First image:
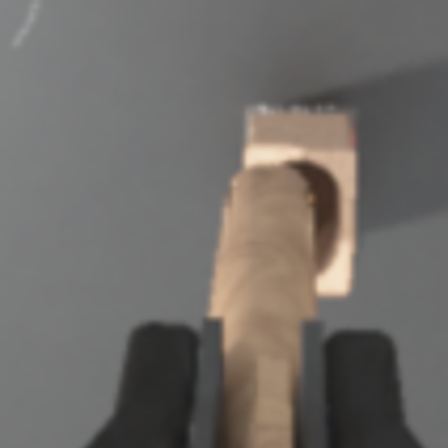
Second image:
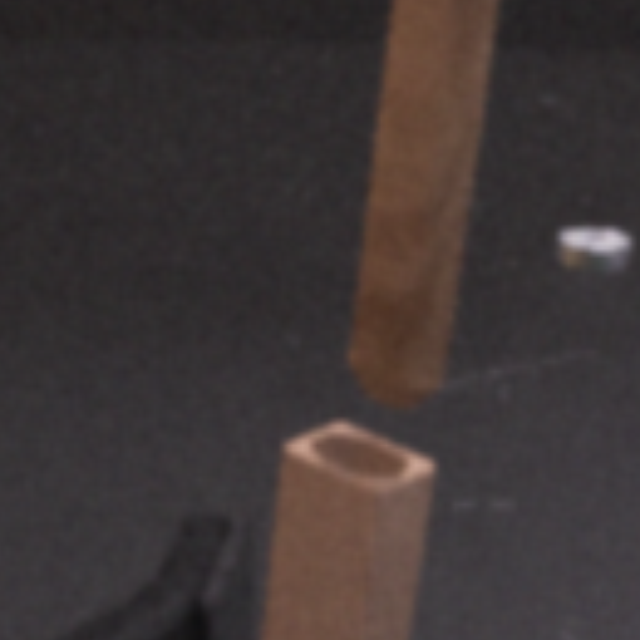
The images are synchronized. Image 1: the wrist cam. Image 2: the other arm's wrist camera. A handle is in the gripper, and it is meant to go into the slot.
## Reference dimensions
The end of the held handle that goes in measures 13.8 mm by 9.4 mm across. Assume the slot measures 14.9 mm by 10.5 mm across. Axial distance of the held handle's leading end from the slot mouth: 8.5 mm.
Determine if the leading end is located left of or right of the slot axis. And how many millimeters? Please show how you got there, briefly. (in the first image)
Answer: Leading end at (266, 216), slot at (297, 220)
Gap along the axis ≈ 8.5 mm
Pushed straight in, it lands at (267, 205)
Its miss has a component of 30.4 px left
Scale that way ≈ 8.49 px/mm
Offset = 30.4 / 8.49 = 3.6 mm
So: 3.6 mm left
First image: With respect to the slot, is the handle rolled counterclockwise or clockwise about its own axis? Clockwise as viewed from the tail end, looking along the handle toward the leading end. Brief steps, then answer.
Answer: Across its leading end, its midline runs from (241, 213) to (290, 219)
Matched to the slot, that would run from (241, 215) to (291, 217)
So it's rolled about 5° clockwise
So: Clockwise
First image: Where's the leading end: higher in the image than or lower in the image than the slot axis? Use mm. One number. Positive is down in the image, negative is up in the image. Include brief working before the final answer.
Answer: Leading end at (266, 216), slot at (297, 220)
Gap along the axis ≈ 8.5 mm
Pushed straight in, it lands at (267, 205)
Its miss has a component of 14.9 px up in the image
Scale that way ≈ 8.4 px/mm
Offset = 14.9 / 8.4 = 1.8 mm
So: -1.8
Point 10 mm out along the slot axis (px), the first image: (297, 234)
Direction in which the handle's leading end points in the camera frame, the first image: [0.02, -0.12, 0.99]
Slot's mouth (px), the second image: (359, 455)
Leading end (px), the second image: (392, 396)
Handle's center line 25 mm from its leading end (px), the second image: (415, 222)
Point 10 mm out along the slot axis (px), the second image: (368, 388)
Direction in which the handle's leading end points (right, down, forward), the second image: [-0.13, 0.91, 0.40]
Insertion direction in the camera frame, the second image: [-0.14, 0.91, 0.39]
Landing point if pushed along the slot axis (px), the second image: (385, 452)
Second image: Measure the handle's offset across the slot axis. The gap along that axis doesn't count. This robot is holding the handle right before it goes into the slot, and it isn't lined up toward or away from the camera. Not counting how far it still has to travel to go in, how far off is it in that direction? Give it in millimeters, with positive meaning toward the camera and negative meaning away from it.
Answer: -2.0 mm
